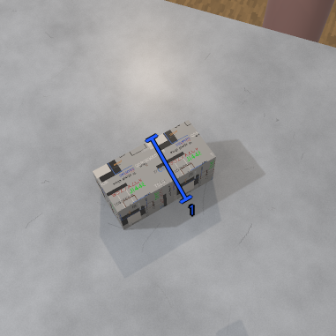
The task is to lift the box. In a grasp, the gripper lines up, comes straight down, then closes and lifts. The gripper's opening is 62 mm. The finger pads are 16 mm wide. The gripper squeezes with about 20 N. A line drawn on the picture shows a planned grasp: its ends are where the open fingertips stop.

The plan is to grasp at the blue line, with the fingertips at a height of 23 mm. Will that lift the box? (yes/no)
yes
